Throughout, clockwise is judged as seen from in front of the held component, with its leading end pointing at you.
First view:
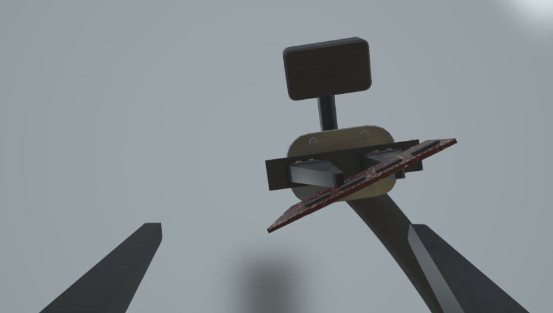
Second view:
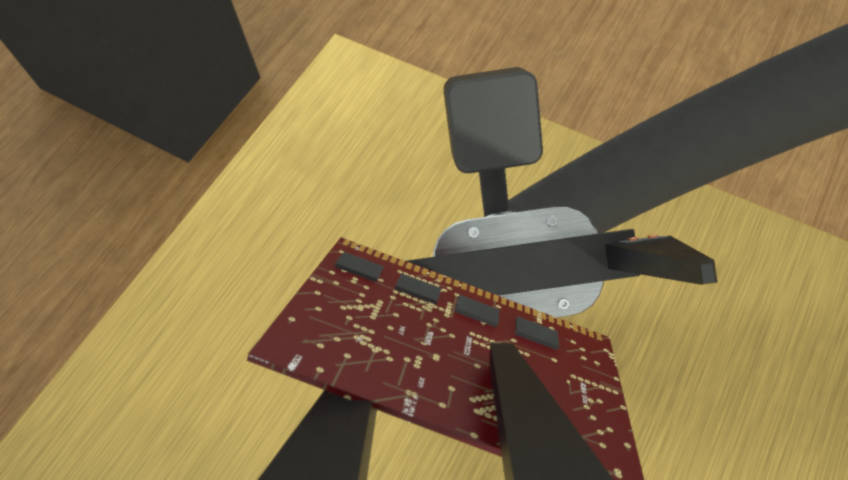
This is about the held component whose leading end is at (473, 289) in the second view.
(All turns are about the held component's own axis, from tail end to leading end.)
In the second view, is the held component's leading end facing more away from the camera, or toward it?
away
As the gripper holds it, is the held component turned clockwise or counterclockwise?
counterclockwise
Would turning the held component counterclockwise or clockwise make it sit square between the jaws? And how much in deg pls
19.0 deg clockwise
